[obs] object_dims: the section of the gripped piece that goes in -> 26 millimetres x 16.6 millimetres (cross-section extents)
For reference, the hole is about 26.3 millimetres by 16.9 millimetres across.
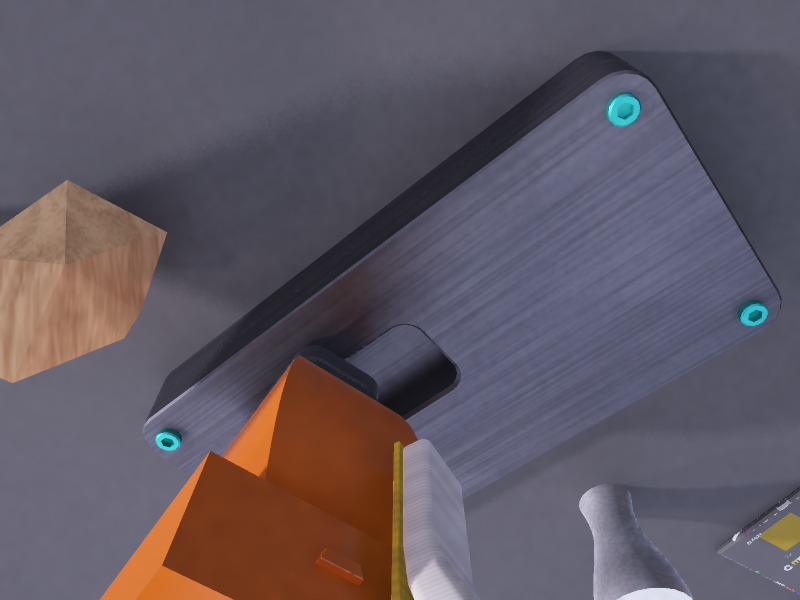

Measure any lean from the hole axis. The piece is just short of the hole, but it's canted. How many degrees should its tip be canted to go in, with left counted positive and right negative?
+1.9°

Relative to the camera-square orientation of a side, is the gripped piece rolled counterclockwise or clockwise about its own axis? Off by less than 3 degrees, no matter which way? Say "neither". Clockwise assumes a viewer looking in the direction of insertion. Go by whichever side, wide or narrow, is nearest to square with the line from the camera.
Clockwise

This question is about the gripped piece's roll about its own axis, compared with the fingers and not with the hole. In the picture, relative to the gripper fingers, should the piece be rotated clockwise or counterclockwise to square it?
It should be rotated clockwise.

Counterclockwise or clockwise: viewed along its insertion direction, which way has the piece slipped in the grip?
It has slipped counterclockwise in the grip.

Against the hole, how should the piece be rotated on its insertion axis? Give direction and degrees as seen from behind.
Clockwise 14.9°

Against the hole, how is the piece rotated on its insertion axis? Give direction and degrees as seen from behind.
Anticlockwise 14.9°

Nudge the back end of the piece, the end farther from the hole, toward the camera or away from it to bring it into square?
Away from it

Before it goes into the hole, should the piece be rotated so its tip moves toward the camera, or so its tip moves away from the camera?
It should be rotated so its tip moves toward the camera.

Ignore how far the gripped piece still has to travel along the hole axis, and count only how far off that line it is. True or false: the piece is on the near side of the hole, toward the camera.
False

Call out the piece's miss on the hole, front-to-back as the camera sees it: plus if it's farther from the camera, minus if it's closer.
+4.8 mm
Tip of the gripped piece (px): (309,408)
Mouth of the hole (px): (381,387)
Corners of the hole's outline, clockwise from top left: (297,395), (407,319), (465,378), (357,446)
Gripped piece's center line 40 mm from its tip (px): (269,587)
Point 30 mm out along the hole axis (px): (380,518)
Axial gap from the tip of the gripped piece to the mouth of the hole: 1.5 mm
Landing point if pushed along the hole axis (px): (310,402)
